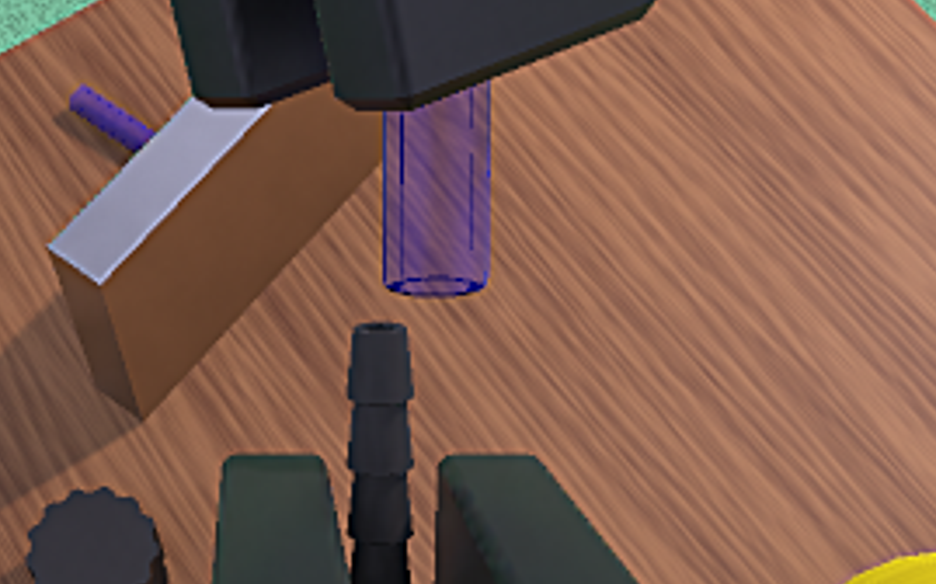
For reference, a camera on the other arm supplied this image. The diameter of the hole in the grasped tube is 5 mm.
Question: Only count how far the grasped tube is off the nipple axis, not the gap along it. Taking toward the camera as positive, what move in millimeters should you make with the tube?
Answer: 12.0 mm
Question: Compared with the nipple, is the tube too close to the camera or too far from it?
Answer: Too far
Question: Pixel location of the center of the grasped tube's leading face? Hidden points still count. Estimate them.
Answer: (435, 287)
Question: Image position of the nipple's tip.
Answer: (380, 328)
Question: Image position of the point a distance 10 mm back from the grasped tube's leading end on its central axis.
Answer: (436, 147)
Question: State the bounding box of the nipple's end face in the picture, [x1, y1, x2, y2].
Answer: [353, 321, 407, 334]
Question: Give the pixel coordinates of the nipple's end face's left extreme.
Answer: (353, 328)
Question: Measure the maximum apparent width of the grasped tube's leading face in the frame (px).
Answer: 104 px
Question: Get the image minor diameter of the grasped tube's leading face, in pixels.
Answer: 22 px
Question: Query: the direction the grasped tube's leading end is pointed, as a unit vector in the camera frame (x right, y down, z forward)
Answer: [0.03, 0.95, 0.32]
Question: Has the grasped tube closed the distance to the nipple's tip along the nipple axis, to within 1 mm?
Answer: Yes
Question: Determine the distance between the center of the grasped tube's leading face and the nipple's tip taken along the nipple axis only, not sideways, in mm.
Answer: 0.2 mm
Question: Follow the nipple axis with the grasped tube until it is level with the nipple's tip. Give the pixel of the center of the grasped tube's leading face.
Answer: (435, 289)
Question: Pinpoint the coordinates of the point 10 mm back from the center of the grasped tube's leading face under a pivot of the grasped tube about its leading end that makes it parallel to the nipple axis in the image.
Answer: (436, 146)
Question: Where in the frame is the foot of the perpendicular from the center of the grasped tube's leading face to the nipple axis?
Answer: (380, 325)
